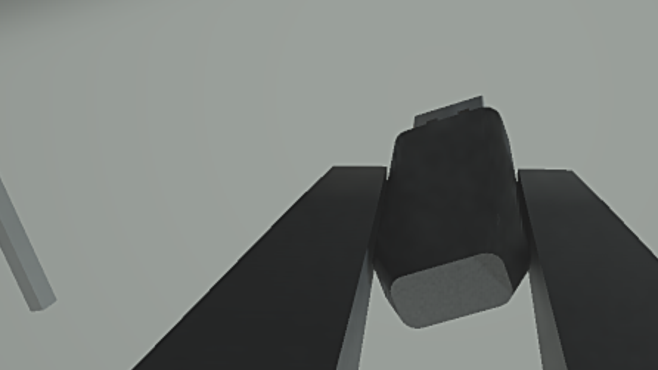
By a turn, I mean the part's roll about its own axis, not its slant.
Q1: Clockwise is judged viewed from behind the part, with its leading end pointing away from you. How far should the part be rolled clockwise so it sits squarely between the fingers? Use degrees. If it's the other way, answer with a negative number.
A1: +19

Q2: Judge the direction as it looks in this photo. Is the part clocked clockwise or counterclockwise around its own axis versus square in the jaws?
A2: Counterclockwise

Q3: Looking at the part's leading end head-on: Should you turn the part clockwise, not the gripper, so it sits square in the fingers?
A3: No

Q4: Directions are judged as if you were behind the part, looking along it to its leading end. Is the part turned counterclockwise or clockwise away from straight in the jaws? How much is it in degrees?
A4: Counterclockwise, 19 degrees
